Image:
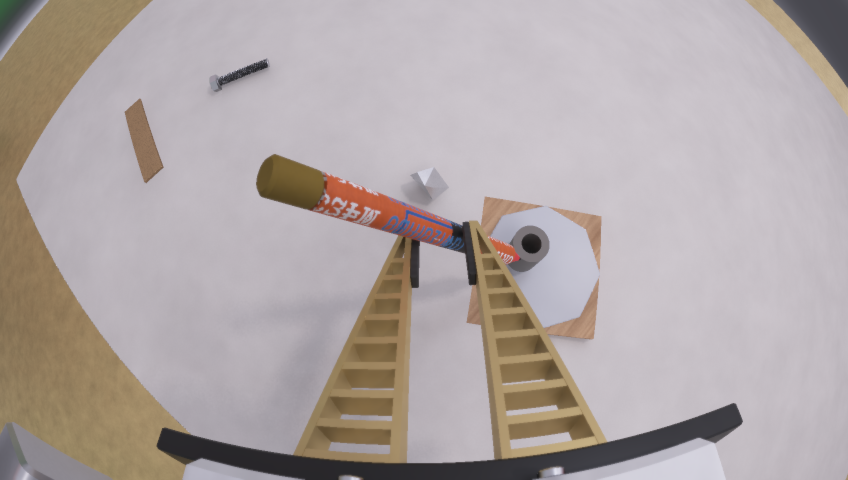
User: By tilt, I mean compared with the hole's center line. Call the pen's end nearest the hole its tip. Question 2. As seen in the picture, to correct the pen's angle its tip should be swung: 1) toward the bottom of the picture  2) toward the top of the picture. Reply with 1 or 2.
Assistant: 1
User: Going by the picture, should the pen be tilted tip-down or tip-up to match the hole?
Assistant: tip-down
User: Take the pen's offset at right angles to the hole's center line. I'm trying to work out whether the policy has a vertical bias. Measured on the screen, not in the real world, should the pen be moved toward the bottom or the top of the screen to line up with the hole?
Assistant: Top
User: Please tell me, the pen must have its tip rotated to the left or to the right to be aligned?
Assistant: To the left.
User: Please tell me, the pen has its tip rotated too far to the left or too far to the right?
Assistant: Too far to the right.
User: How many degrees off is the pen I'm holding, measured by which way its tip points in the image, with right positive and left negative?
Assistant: 34°
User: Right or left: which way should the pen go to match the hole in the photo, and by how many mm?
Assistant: Right, 6.7 mm
